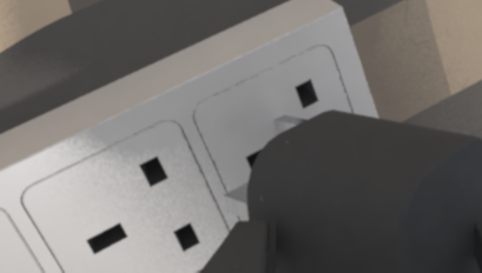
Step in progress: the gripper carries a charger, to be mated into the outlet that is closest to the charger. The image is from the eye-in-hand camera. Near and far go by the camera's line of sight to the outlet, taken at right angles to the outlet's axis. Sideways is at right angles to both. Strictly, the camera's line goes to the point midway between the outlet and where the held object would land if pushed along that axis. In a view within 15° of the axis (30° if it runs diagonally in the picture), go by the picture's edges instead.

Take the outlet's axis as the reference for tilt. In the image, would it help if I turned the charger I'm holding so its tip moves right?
Yes
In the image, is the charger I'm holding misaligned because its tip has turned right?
No
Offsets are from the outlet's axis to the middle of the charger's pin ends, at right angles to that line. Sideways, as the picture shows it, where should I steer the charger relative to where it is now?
Further right
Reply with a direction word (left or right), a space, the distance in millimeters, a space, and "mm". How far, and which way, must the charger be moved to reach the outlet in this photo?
right 12 mm
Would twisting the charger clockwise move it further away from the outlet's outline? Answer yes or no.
Yes
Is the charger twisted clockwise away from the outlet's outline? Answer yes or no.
Yes
